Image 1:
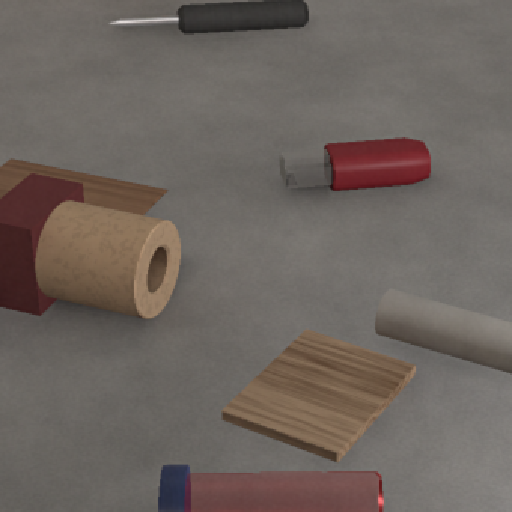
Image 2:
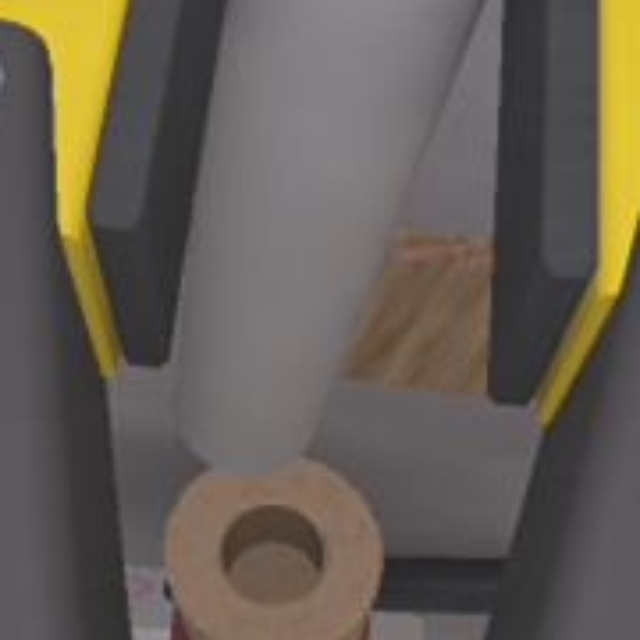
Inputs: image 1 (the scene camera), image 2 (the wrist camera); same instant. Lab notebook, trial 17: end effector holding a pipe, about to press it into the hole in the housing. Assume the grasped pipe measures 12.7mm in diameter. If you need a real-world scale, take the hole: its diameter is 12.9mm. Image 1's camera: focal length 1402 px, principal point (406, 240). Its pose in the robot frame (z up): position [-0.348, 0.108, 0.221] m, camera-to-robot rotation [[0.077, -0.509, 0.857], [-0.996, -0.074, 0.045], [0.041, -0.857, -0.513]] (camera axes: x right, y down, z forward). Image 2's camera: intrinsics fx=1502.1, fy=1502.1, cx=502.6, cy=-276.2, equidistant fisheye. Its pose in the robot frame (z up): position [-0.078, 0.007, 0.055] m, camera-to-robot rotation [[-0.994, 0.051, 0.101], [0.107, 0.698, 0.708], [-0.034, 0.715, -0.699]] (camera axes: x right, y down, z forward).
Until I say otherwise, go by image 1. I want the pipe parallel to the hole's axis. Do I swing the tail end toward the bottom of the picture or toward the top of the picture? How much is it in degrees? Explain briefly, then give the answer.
Leading end at (385, 311)
30 mm back along its center line: (491, 342)
If it were straight, that would be at (494, 335)
The difference has a component of 7.5 px toward the bottom of the picture
At about 3.89 px/mm, that's 7.5 / 3.89 = 1.9 mm
Its tail end leans asin(1.9 / 30) = 4° that way, so its leading end points toward the top of the picture
=> Up, 4°

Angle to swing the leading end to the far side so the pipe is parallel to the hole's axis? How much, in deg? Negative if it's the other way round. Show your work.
Leading end at (385, 311)
30 mm back along its center line: (491, 342)
If it were straight, that would be at (494, 335)
The difference has a component of 1.3 px to the near side
At about 0.68 px/mm, that's 1.3 / 0.68 = 1.9 mm
Its tail end leans asin(1.9 / 30) = 4° that way, so its leading end points to the far side
=> -4
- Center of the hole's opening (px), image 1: (159, 270)
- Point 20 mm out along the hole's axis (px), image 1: (225, 284)
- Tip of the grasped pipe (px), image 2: (246, 406)
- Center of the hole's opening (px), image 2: (272, 551)
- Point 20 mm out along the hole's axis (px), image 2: (271, 515)
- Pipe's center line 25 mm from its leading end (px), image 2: (272, 301)
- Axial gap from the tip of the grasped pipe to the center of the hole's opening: 64.8 mm
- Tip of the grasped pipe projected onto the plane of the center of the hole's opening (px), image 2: (256, 558)
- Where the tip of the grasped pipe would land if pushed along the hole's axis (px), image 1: (161, 263)

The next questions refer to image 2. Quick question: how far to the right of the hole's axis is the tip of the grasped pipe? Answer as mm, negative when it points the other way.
-1.9

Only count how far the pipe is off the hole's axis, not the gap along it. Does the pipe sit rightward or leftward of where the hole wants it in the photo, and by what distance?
Leftward, 1.9 mm
